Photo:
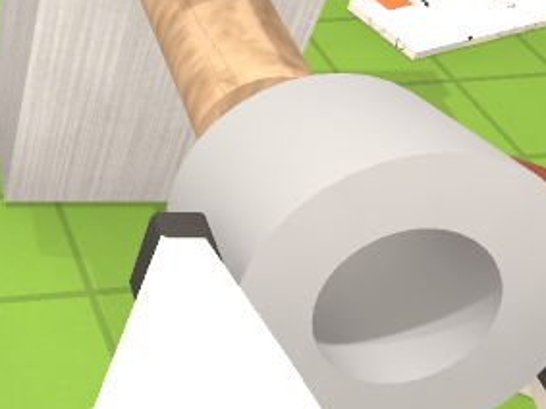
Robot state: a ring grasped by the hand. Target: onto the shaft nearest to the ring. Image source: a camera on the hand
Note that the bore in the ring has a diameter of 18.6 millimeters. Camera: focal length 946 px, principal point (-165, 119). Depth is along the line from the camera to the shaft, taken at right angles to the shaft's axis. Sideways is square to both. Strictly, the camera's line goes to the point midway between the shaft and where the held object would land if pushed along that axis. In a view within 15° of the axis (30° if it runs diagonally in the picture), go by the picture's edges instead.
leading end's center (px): (309, 206)
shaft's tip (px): (263, 124)
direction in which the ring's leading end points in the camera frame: [0.01, -0.39, 0.92]
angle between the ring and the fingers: 19°
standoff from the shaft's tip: 18 mm
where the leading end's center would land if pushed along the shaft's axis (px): (259, 106)

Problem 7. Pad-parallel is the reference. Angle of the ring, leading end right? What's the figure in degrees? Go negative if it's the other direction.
1

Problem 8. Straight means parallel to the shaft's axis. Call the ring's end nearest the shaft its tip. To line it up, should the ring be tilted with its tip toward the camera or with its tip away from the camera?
Tilt it 16° with its tip toward the camera.

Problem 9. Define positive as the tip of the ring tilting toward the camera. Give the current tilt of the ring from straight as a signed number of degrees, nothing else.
-16

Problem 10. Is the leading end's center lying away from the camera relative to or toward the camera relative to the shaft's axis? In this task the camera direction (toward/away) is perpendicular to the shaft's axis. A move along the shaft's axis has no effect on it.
toward

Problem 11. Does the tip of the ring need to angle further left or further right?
Further right
